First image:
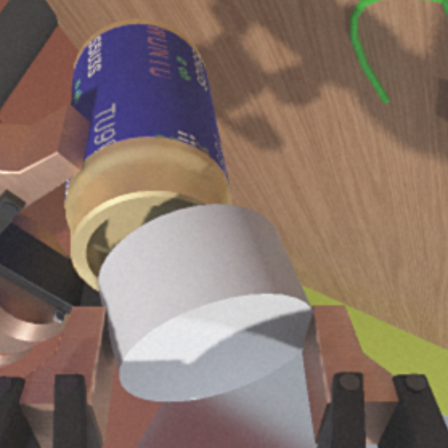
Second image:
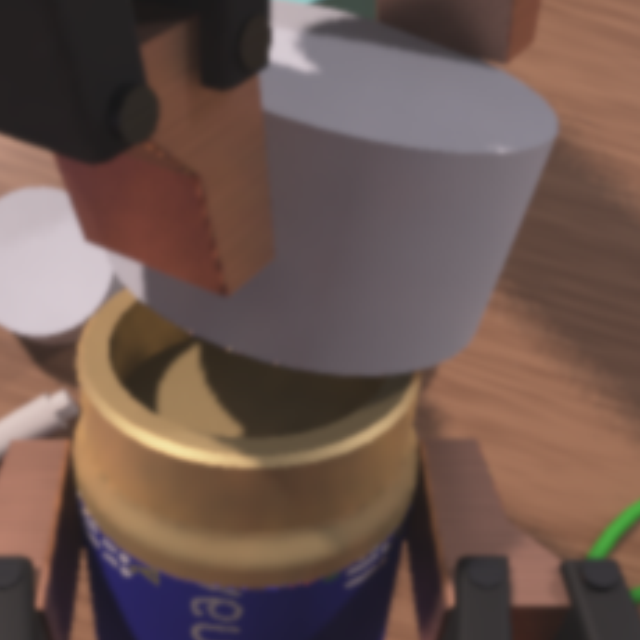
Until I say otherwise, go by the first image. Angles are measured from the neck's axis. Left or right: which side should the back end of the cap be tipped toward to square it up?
Left

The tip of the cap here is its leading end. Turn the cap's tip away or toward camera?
away

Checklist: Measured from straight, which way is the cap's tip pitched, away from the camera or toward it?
The tip is pitched 5.5° toward the camera.

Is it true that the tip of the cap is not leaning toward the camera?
No

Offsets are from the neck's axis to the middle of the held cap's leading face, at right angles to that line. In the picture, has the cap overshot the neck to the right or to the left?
It has overshot to the right.

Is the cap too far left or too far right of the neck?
right

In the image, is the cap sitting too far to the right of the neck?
Yes
